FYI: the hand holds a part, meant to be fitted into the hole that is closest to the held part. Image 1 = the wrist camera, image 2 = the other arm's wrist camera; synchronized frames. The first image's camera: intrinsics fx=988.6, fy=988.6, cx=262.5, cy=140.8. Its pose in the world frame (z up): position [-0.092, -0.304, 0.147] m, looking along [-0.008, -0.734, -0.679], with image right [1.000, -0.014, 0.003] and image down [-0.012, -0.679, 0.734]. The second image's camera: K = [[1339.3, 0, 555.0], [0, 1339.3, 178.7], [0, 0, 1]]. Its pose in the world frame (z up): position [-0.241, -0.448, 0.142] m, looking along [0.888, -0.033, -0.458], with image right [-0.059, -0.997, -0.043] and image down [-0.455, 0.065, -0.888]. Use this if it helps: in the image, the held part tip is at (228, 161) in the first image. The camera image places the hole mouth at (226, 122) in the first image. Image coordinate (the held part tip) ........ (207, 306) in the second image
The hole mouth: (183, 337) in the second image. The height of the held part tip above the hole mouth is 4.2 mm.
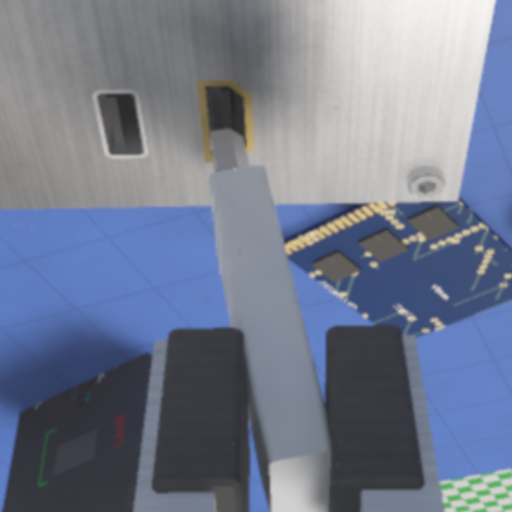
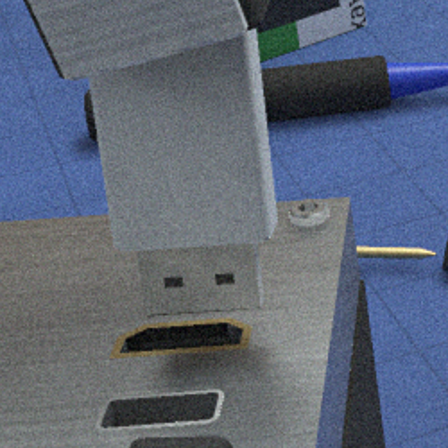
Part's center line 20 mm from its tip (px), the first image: (253, 276)
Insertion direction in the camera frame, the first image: [0.00, -0.73, 0.68]
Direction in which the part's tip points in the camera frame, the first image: [-0.19, -0.72, 0.66]
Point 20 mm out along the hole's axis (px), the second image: (154, 196)
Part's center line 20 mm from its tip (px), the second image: (186, 151)
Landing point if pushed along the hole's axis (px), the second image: (212, 334)
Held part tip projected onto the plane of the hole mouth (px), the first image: (229, 139)
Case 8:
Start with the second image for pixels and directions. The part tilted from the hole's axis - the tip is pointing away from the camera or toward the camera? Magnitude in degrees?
Toward, 10°
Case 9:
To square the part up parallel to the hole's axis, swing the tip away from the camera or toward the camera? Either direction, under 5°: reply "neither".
Away
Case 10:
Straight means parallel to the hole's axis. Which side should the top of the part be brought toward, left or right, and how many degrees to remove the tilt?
Left, 3°
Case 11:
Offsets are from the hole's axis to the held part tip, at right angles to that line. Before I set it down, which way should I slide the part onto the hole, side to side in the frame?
Left
